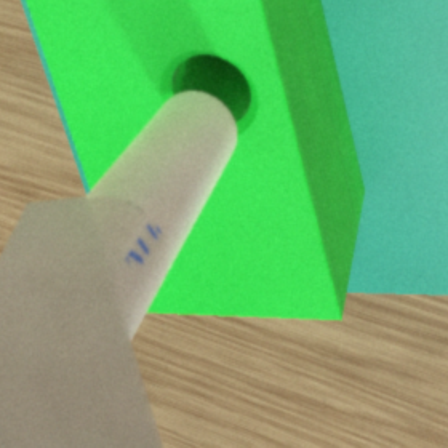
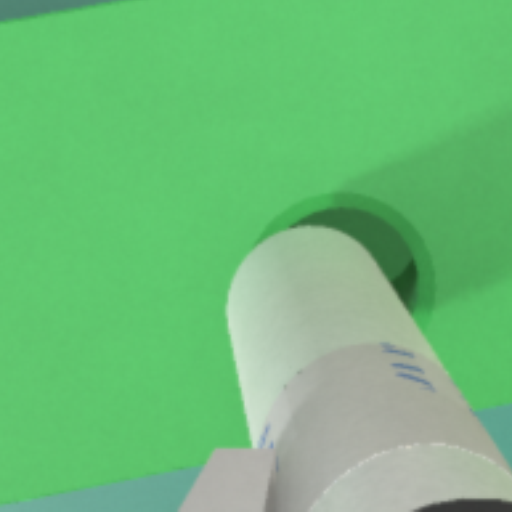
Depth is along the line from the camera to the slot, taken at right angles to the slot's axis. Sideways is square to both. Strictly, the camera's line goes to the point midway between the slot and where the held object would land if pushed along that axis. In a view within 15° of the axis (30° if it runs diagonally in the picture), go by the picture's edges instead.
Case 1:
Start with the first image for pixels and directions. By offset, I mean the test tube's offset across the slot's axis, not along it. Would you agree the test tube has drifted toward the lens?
No
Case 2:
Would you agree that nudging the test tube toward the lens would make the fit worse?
No
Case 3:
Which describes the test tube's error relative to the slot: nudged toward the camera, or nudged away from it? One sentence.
It's nudged away from the camera.
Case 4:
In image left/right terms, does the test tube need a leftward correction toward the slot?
Yes
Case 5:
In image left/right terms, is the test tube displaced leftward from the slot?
No
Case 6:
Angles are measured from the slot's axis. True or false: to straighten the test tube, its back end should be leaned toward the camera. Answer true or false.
false
